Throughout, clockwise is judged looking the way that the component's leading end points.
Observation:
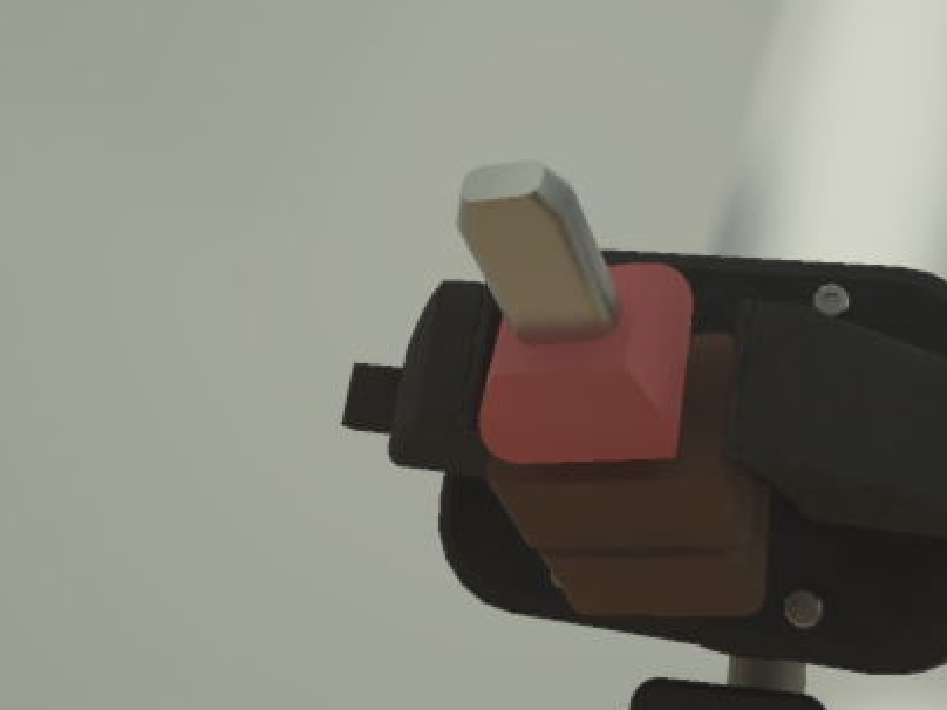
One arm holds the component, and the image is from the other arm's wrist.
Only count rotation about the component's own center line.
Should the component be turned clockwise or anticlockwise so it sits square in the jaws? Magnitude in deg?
anticlockwise, 7°
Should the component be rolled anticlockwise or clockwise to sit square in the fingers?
anticlockwise
